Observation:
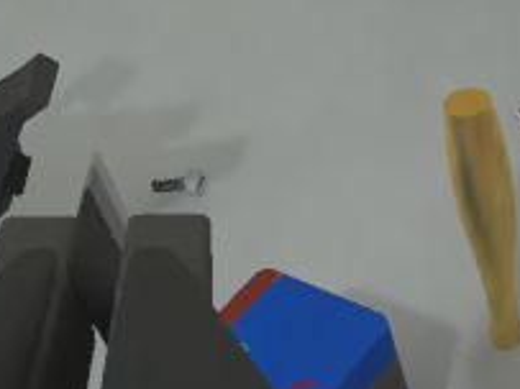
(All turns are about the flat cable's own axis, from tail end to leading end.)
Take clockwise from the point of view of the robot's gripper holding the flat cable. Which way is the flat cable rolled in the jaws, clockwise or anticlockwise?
anticlockwise
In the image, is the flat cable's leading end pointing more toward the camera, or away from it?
away
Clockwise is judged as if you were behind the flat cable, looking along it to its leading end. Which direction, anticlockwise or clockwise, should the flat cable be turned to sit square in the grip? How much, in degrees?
20° clockwise
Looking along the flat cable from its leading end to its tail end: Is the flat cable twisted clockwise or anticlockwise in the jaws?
clockwise
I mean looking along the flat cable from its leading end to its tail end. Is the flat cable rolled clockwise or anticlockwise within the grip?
clockwise
